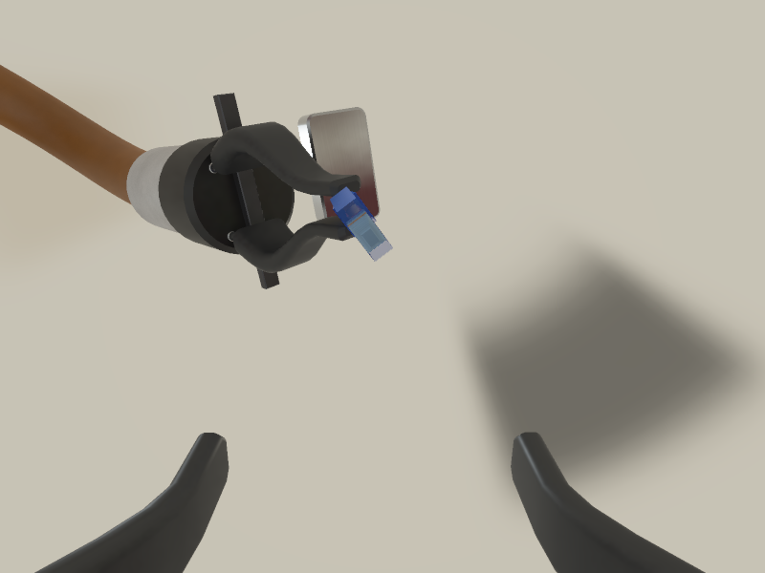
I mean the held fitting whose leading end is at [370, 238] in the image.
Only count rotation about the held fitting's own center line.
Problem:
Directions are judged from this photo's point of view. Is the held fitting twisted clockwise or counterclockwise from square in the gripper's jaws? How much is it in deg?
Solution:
counterclockwise, 27°
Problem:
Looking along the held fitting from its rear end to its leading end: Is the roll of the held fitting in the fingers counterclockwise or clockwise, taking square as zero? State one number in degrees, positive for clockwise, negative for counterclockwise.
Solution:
27
